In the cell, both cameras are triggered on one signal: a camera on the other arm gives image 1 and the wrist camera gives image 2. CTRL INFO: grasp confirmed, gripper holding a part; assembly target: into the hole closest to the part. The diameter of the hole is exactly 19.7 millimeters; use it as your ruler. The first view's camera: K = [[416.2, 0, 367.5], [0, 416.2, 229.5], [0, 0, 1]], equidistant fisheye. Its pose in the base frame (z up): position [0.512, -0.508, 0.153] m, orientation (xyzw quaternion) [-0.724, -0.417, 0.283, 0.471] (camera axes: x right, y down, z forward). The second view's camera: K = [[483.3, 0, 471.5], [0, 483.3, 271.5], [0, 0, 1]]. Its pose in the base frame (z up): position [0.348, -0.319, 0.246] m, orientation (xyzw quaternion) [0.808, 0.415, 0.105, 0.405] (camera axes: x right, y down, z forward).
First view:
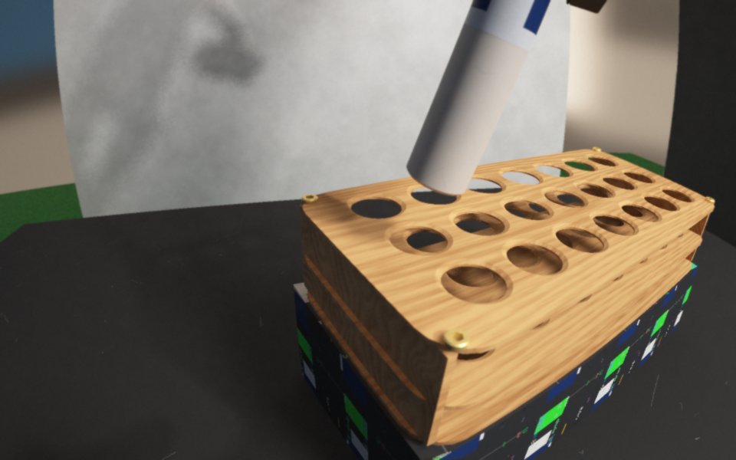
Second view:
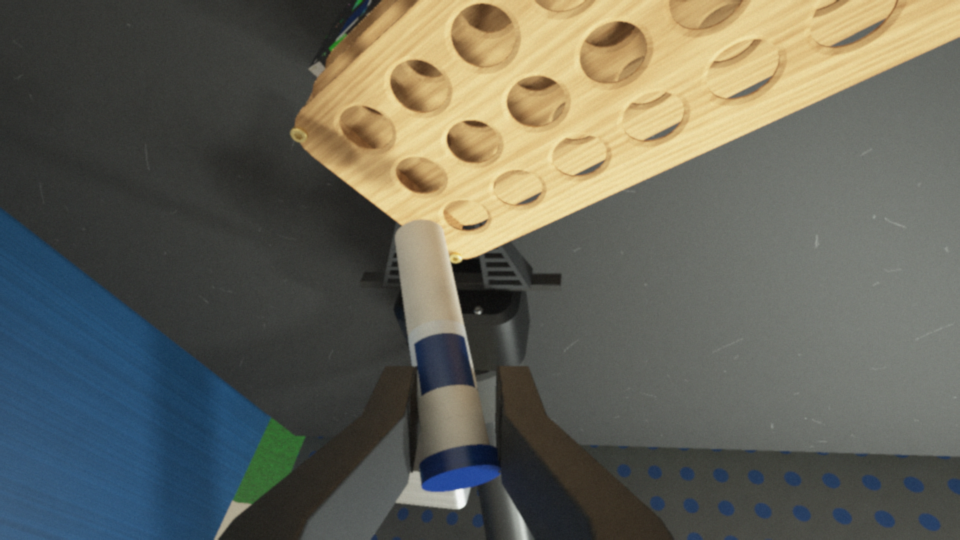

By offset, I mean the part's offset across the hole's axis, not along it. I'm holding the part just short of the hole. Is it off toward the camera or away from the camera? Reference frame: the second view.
It's off away from the camera.

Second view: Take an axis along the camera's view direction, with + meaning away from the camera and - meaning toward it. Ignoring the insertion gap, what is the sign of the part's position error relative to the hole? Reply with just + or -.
+
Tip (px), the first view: (434, 180)
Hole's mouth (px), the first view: (418, 237)
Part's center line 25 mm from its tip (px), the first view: (468, 102)
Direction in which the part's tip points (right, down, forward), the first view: [-0.32, 0.81, 0.50]
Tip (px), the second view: (419, 234)
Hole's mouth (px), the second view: (419, 177)
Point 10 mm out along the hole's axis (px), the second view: (415, 195)
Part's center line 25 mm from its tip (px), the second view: (428, 287)
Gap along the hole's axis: 23.5 mm
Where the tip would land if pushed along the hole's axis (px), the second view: (428, 191)
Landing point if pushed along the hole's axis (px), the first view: (427, 249)

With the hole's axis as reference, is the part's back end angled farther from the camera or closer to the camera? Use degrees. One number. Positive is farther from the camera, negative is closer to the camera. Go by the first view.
0
